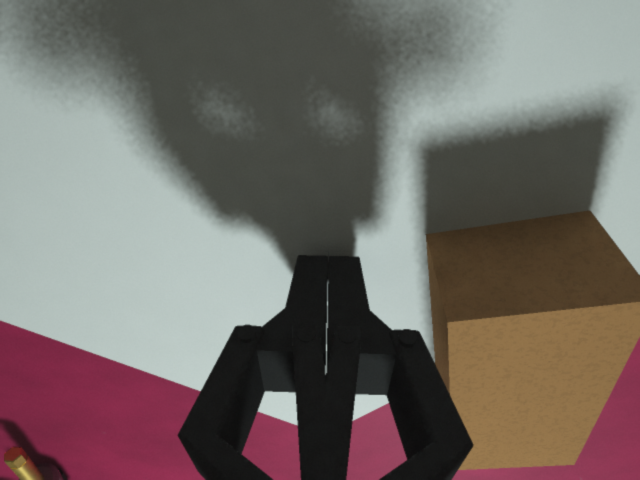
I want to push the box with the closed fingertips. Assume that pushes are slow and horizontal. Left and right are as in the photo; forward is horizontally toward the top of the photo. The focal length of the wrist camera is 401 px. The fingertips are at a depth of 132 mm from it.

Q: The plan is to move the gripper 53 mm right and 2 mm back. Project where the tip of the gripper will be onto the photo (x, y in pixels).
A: (487, 286)

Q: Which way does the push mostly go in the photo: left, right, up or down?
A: right

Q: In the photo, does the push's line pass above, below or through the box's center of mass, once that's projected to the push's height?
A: Above it

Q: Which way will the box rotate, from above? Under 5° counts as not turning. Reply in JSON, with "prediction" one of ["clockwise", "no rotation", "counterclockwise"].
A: {"prediction": "clockwise"}
